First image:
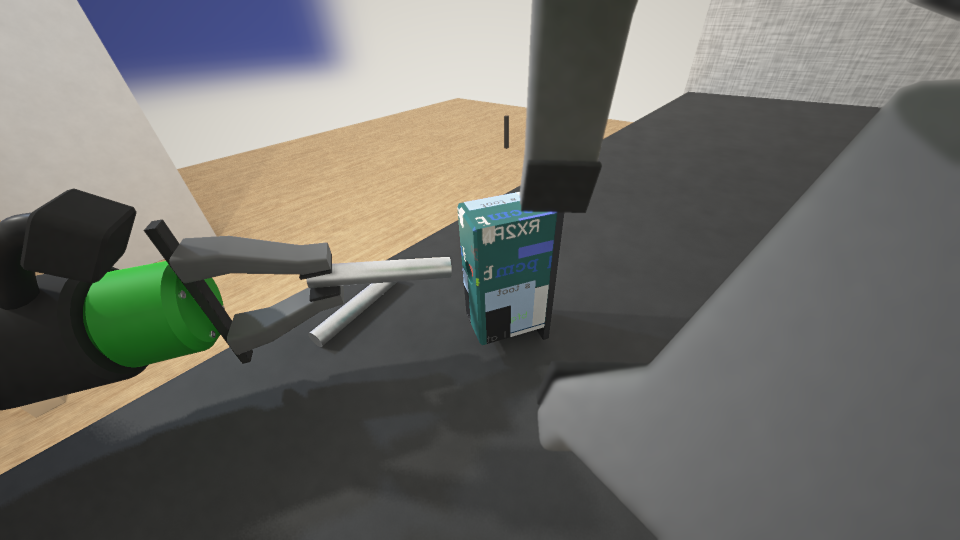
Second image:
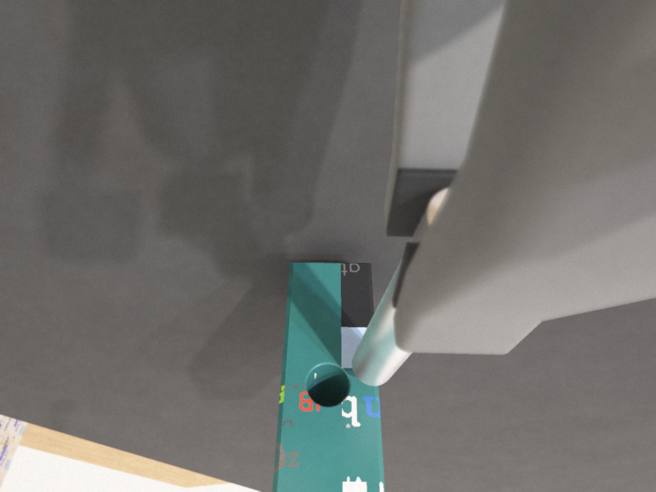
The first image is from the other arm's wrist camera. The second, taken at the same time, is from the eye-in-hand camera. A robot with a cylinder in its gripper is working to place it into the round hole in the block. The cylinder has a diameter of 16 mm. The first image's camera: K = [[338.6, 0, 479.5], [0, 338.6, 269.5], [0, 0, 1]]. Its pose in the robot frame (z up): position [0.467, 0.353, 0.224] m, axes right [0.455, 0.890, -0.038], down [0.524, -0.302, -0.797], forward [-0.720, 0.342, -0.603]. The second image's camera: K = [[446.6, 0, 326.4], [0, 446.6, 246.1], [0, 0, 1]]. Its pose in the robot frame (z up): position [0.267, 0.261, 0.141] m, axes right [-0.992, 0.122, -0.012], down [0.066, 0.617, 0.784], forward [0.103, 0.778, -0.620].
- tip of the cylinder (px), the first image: (449,267)
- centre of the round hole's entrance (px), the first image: (468,272)
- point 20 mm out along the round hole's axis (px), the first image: (441,278)
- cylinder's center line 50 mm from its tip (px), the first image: (381,271)
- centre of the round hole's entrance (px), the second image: (327,384)
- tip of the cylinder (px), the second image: (372,364)
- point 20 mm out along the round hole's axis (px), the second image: (328,362)
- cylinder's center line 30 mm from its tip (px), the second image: (390,338)
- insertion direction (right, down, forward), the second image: [-0.02, 0.62, 0.78]
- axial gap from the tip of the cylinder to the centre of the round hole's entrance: 1.03 cm
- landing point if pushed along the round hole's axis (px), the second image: (370,375)
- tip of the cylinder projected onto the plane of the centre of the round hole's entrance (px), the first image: (462,264)
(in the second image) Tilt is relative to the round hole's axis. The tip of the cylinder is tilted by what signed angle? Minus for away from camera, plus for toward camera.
-7°
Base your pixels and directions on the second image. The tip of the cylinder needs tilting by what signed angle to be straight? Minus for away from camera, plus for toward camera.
+7°
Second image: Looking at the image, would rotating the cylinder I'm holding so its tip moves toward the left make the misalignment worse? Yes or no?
Yes
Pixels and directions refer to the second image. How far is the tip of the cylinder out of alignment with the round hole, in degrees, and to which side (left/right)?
6 degrees, left
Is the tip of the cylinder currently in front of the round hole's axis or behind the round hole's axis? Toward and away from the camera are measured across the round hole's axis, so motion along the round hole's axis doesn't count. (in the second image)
behind
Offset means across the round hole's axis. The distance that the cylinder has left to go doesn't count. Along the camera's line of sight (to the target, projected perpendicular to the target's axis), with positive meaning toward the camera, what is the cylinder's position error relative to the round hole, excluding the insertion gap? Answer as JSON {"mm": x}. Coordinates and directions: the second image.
{"mm": -6.5}
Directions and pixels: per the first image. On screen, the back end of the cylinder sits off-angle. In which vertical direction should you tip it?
Down
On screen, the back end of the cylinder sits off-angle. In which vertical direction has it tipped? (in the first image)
Up
